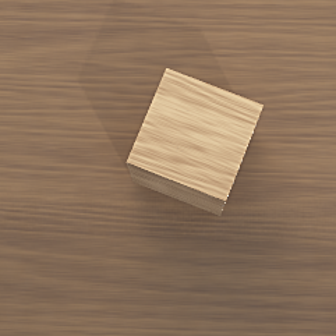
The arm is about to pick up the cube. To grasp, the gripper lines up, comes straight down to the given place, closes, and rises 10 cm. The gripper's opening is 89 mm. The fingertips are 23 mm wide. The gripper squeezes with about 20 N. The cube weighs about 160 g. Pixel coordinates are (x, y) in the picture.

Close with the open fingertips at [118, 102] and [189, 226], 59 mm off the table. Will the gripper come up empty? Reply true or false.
true
